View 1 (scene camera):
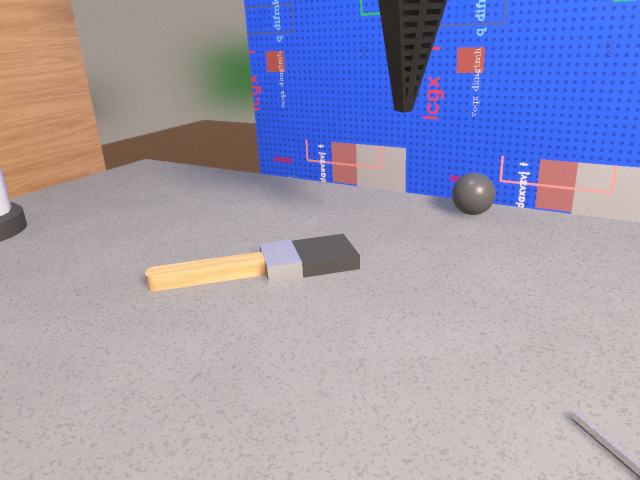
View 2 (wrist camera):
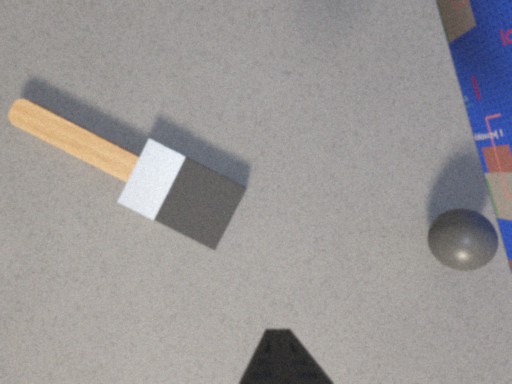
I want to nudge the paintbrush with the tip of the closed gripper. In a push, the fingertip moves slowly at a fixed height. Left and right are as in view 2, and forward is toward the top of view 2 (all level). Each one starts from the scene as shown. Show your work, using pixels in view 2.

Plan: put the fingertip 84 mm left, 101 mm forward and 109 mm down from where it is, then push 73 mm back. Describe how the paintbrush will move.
Center of mass: (144, 174)
Path: (139, 115) to (140, 225)
Looking along the push, its line passes 3 mm right of the center of mass.
The fingertip meets that side 63° from head-on, so it slides along it, and the force ends up right of the center of mass.
That turns it counterclockwise.
Answer: It slides, and turns counterclockwise by about 30° (seen from above).

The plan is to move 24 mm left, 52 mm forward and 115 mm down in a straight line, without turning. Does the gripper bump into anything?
Path of the gripper's tip: (277, 339) to (231, 189)
Height above the table: 116 mm to 2 mm
After 116 mm, a finger hits the paintbrush at (228, 204).
Answer: Yes

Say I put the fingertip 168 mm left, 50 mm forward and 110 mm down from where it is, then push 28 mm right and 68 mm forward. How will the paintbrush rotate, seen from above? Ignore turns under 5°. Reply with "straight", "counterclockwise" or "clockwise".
Center of mass: (144, 174)
Path: (14, 192) to (54, 89)
Looking along the push, its line passes 76 mm left of the center of mass.
Pushing on the left turns it clockwise.
Answer: clockwise

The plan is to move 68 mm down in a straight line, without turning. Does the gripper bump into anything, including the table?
Path of the gripper's tip: (277, 339) to (269, 285)
Height above the table: 116 mm to 49 mm
Nothing is in the way.
Answer: No

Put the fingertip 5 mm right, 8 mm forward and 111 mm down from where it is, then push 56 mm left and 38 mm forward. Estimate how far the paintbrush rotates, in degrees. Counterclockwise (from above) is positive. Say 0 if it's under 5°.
Center of mass: (144, 174)
Path: (274, 254) to (191, 199)
Looking along the push, its line passes 4 mm right of the center of mass.
That leaves almost no lever to turn it.
Answer: 0
